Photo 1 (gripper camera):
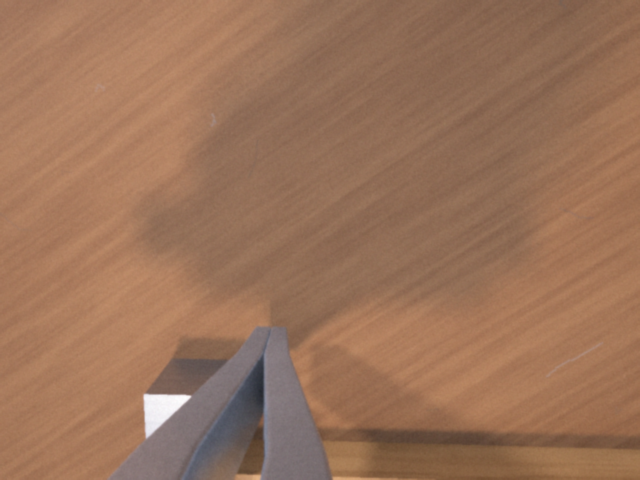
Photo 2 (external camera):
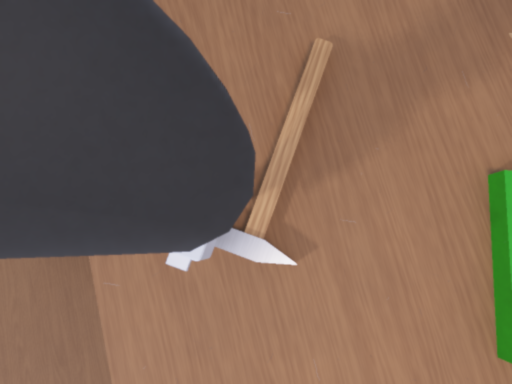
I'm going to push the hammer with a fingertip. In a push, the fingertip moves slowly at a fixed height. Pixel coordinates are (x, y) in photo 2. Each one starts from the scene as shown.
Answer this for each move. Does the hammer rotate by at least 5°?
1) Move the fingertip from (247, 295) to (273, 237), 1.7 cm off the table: Yes
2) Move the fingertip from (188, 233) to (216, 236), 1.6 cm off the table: No
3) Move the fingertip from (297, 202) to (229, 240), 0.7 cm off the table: Yes
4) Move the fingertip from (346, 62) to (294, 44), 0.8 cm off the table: Yes
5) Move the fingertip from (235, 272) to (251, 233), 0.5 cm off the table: No
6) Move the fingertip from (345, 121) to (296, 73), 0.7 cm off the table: Yes
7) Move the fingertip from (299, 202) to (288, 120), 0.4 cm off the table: Yes
